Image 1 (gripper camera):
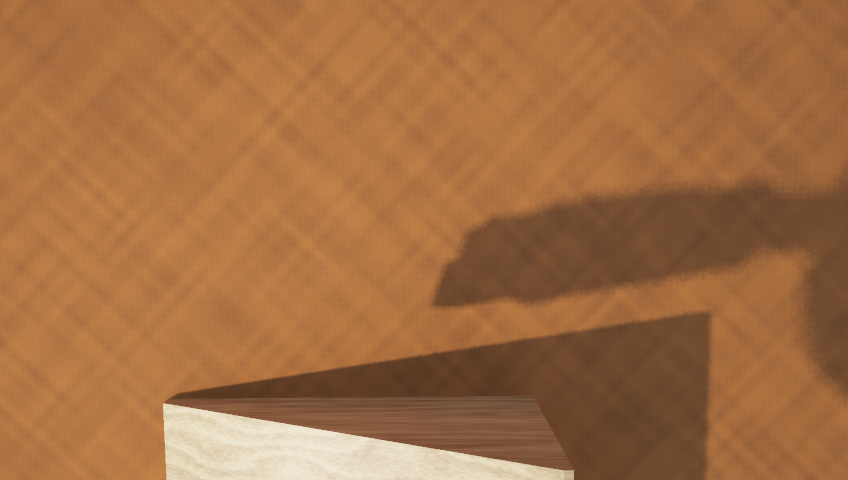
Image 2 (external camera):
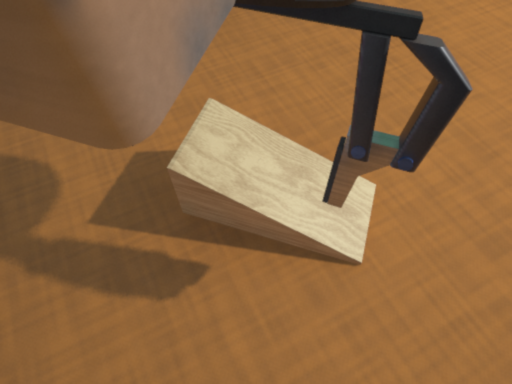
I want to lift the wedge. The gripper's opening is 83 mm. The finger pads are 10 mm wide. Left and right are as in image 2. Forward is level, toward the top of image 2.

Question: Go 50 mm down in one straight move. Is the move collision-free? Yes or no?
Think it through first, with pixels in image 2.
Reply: Path of the gripper's tip: (226, 167) to (234, 225)
Height above the table: 51 mm to 1 mm
After 37 mm, a finger hits the wedge at (315, 232).
Answer: No
